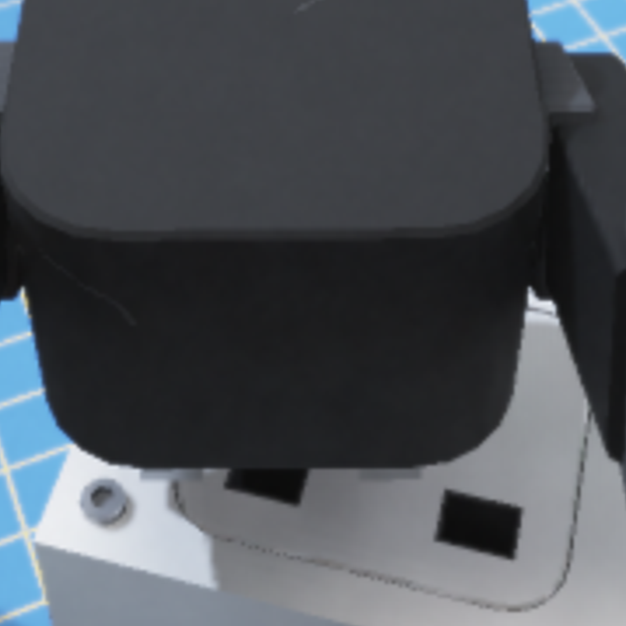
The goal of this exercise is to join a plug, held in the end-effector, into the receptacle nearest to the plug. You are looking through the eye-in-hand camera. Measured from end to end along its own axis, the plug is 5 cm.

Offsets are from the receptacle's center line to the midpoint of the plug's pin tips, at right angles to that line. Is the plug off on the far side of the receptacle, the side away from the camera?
Yes

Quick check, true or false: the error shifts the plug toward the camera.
False

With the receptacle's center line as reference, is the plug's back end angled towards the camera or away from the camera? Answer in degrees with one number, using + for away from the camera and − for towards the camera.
-1

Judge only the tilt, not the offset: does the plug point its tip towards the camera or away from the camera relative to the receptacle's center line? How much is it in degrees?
away, 1°

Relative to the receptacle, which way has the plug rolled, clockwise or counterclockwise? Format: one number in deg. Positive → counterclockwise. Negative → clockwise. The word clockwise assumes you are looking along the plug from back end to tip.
15

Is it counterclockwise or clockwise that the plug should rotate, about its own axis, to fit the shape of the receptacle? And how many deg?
clockwise, 15°

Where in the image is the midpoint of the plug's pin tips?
[280, 382]

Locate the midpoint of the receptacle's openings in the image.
[391, 417]

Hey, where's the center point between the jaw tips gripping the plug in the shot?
[276, 127]

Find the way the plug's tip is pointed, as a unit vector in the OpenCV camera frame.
[0.01, 0.75, 0.66]

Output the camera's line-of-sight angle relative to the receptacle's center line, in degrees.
32°

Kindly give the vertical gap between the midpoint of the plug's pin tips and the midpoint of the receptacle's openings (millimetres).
2.4 mm

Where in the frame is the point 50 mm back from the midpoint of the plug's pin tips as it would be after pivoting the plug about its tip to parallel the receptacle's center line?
[275, 55]

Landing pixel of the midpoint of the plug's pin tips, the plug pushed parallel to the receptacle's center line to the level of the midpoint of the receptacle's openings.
[280, 395]
